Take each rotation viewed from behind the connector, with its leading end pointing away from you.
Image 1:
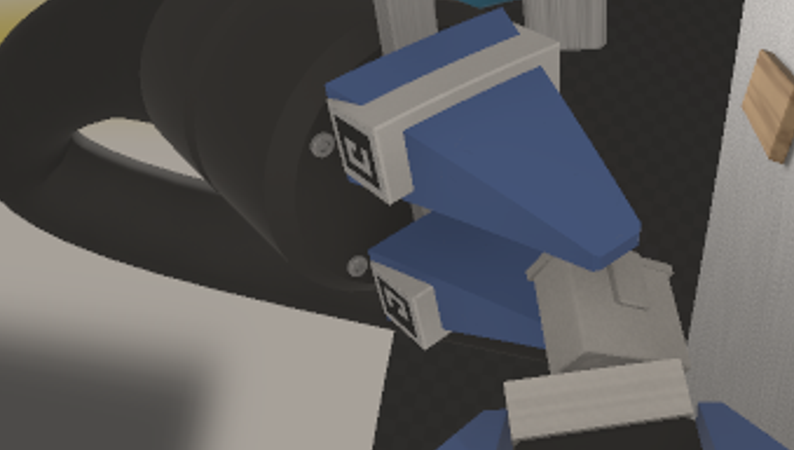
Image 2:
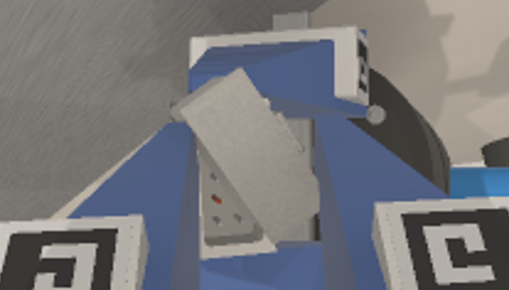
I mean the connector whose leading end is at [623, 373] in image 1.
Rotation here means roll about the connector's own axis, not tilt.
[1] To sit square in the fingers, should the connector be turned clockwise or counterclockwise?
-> Clockwise
